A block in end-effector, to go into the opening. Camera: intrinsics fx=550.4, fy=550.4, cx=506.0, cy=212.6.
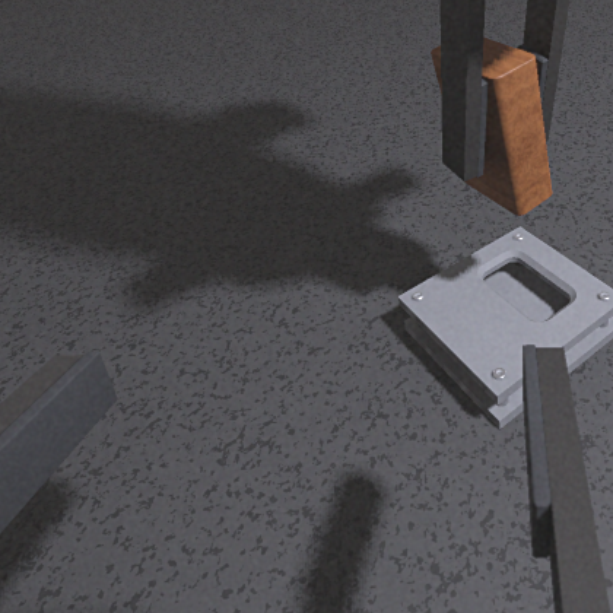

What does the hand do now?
Tilt the block's back end 6° right and 4° away from the camera, pivoting on its tip. Move the block 5.4 mm right and 1.3 mm towards the camera. Then guide it straight in.
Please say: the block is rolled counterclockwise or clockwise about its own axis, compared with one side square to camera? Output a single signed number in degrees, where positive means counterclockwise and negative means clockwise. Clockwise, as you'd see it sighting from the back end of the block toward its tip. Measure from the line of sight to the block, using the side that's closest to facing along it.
34
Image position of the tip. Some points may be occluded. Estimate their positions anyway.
[506, 186]
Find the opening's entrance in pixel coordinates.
[525, 283]
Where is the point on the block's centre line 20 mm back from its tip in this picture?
[496, 135]
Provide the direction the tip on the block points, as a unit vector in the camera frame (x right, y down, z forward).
[0.15, 0.75, 0.65]
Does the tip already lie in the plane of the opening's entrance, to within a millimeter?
no
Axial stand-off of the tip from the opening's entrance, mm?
43.3 mm
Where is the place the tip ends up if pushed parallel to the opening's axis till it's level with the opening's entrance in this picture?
[510, 281]
